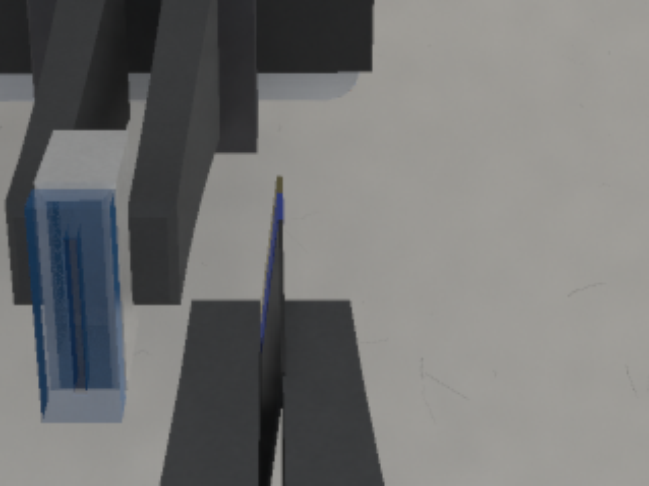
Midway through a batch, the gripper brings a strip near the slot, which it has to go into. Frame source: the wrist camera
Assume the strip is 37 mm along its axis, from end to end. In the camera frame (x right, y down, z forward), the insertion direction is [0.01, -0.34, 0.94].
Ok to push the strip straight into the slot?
Not yet. Turn the strip 6 degrees counterclockwise, as seen from its tail end. Shift the strip 23.1 mm left and 16.8 mm away from the camera. Then guide it straight in.
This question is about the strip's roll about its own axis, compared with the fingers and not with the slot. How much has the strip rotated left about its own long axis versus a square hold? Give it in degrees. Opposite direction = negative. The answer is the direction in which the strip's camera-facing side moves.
-6
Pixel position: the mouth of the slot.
x=74, y=319
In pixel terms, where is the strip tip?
x=269, y=259
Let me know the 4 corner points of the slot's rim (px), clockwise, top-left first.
x=63, y=240, x=75, y=240, x=85, y=394, x=74, y=394
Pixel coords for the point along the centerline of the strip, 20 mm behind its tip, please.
x=269, y=362
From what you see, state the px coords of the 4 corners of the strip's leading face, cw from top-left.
x=276, y=177, x=282, y=178, x=262, y=337, x=256, y=336
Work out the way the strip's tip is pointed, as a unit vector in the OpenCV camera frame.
[0.01, -0.34, 0.94]
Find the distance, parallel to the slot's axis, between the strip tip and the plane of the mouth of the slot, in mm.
7.0 mm
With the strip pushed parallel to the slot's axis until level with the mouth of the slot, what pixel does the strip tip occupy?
x=269, y=229
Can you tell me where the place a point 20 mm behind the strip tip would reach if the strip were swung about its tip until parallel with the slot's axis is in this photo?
x=269, y=362
